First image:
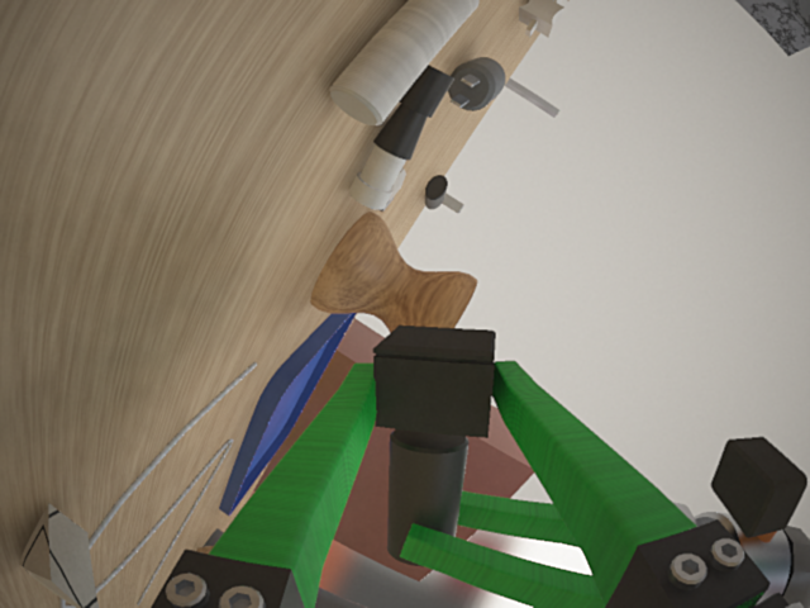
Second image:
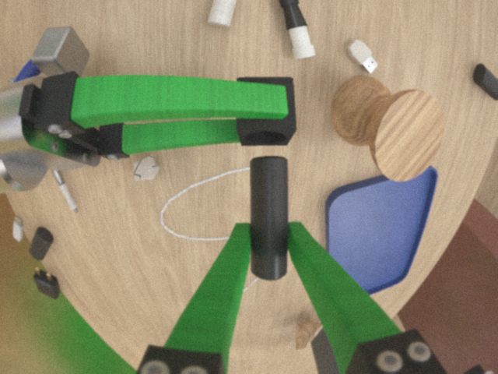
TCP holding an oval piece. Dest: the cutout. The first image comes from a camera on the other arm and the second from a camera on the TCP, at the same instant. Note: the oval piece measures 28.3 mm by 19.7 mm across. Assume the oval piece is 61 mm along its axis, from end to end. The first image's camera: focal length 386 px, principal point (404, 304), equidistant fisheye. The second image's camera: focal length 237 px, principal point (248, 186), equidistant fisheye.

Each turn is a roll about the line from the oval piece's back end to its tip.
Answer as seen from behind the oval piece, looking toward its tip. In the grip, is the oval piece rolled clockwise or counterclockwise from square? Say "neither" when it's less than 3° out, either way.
Clockwise
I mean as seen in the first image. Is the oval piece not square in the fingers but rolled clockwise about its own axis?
No
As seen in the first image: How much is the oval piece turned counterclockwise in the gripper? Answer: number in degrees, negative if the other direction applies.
5
